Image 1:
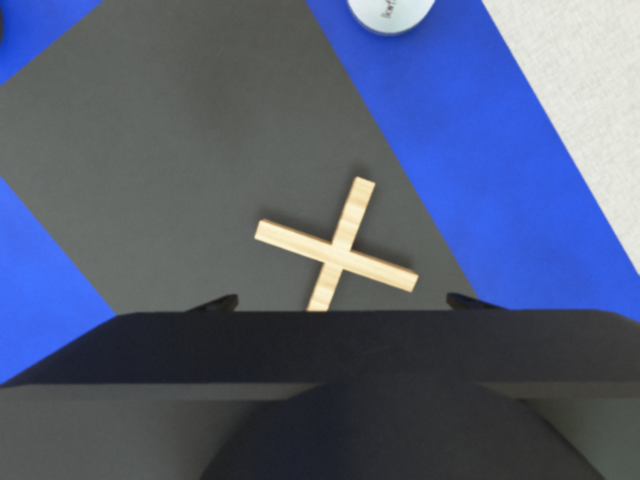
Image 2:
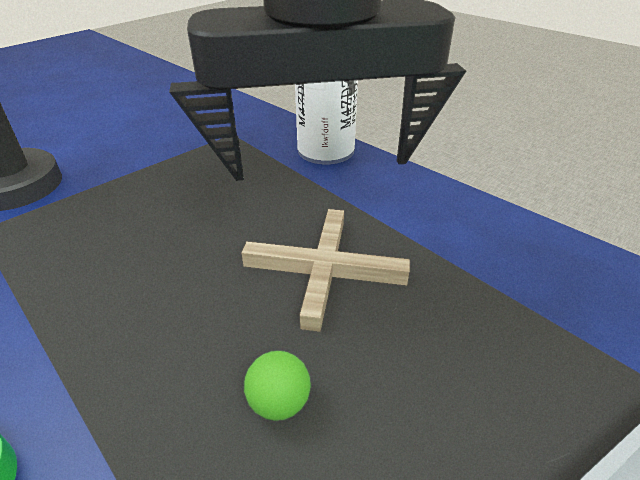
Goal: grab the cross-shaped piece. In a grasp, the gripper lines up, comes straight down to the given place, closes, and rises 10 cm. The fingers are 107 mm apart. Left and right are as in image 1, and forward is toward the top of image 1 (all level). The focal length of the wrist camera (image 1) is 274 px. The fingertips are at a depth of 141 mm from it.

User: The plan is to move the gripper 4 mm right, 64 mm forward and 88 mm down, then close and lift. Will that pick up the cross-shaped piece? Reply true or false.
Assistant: false
